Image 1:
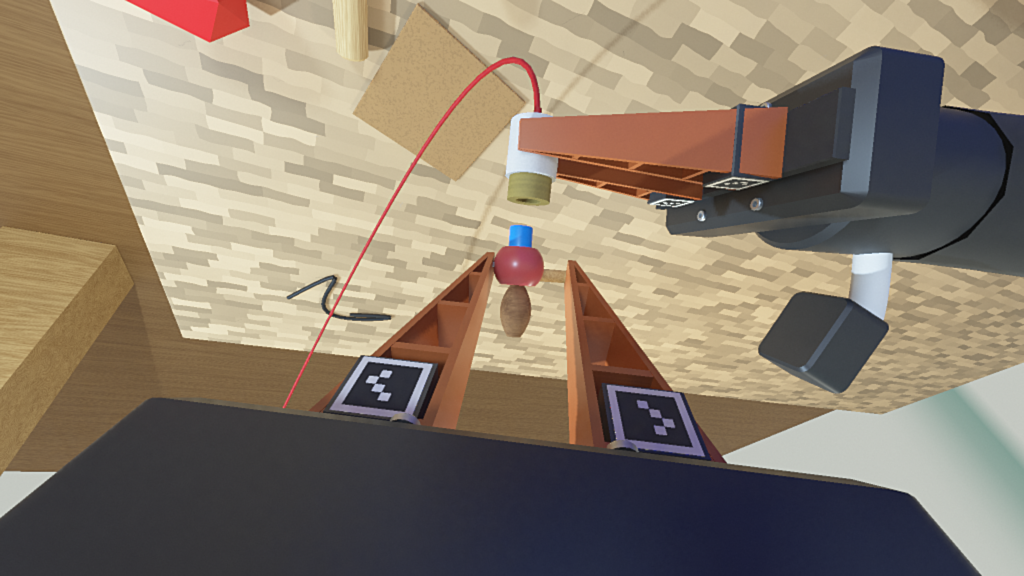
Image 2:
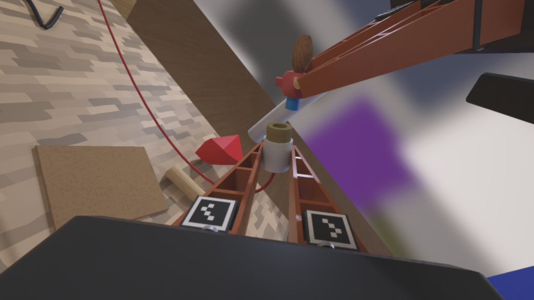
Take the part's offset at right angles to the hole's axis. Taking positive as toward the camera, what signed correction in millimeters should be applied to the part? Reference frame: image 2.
+3.0 mm
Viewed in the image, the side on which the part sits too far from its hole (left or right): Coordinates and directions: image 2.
Right
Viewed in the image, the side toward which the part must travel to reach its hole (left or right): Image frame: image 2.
Left
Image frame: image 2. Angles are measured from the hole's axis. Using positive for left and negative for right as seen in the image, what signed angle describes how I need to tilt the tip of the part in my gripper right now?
-3.0°
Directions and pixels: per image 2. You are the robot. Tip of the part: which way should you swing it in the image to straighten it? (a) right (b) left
a
